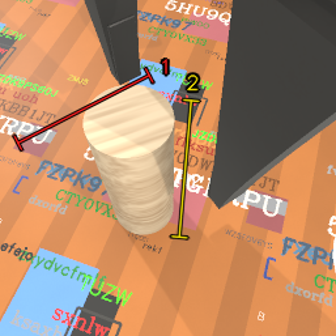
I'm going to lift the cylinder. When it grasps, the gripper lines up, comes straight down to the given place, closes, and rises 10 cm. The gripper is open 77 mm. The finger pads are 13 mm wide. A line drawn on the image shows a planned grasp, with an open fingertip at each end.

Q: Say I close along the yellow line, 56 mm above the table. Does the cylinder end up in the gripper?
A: No.
